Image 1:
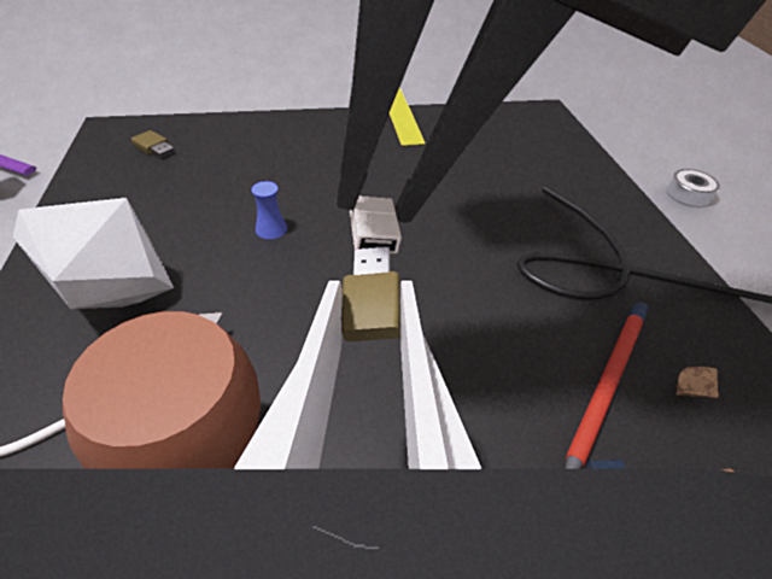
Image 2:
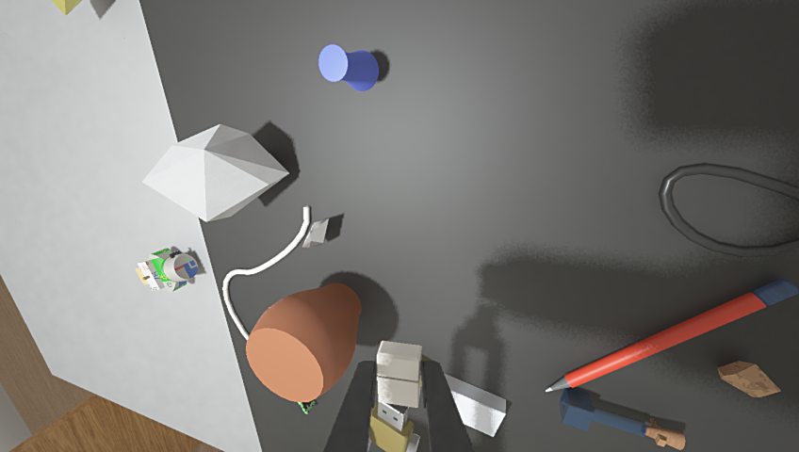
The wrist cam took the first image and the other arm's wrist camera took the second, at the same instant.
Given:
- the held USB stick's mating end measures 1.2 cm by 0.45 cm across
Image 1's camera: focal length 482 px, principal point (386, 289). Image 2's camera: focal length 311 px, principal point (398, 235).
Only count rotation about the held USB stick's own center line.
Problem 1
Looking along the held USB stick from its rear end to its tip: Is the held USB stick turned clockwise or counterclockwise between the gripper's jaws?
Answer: counterclockwise
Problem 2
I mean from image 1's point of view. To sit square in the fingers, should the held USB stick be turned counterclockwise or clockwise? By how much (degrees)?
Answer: clockwise, 8 degrees
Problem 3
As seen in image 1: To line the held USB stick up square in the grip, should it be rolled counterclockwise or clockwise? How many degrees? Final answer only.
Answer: clockwise, 8 degrees
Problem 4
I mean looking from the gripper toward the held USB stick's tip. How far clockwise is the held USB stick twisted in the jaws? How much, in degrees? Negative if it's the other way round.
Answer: -8
